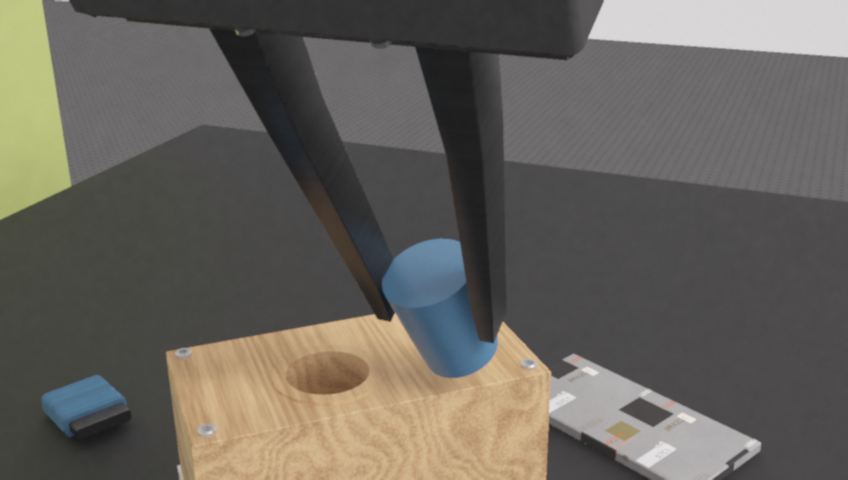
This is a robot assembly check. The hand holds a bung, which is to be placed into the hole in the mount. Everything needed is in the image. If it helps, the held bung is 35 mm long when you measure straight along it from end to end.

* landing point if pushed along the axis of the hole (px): (461, 380)
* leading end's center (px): (461, 348)
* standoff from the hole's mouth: 12 mm
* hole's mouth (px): (327, 372)
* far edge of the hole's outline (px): (329, 351)
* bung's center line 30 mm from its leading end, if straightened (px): (461, 264)

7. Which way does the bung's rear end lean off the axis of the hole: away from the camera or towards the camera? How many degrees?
towards, 16.8°
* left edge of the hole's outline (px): (285, 373)

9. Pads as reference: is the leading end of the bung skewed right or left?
right

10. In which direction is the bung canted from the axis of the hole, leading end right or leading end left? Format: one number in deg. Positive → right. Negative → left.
+18.4

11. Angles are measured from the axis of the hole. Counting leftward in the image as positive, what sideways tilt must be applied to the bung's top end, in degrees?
-18.4°

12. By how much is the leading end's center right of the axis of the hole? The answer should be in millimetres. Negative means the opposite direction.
+44

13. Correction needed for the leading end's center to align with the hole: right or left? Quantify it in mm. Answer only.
left, 44 mm

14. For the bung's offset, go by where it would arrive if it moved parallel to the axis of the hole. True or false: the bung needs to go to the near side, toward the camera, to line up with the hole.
False
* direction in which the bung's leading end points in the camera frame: [0.31, 0.72, 0.62]
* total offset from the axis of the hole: 45 mm
